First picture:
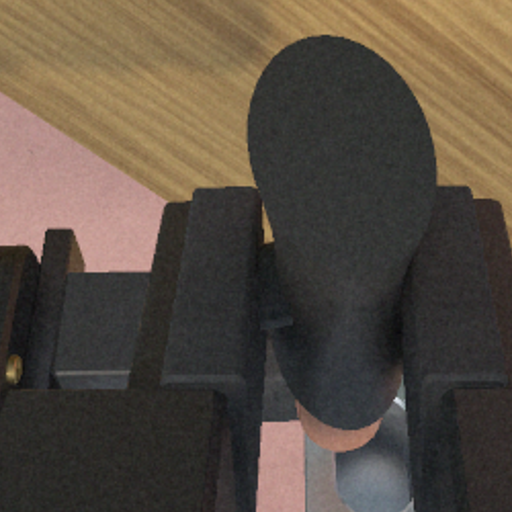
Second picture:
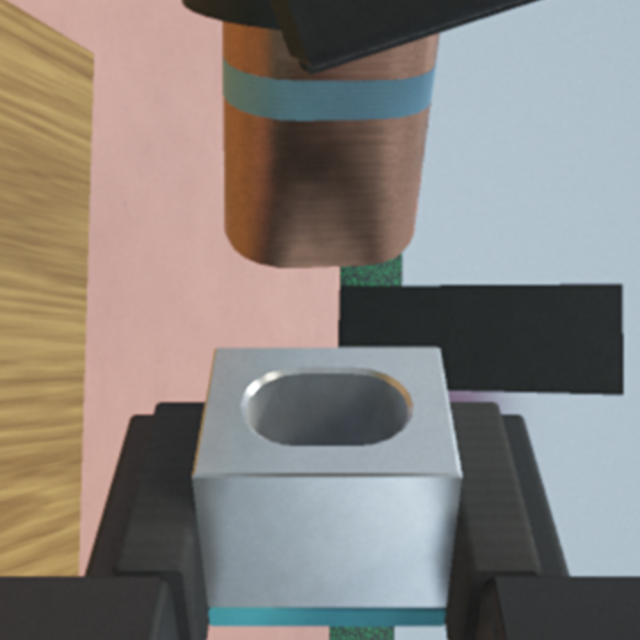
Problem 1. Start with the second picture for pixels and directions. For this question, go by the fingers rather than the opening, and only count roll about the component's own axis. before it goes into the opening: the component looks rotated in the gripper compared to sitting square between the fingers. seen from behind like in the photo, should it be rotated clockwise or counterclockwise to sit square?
clockwise

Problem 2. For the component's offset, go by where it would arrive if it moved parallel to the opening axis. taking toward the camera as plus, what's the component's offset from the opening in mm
+7.0 mm

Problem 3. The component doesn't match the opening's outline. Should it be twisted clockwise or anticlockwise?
clockwise

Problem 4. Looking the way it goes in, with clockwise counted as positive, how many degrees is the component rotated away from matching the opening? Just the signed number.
-10.4

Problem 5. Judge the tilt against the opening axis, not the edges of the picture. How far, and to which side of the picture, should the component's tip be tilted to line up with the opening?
3.2° to the right

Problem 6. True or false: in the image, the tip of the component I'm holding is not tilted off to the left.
False

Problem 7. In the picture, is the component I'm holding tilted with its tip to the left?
Yes

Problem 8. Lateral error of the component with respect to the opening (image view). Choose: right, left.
Left

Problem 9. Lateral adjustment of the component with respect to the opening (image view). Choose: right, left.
Right
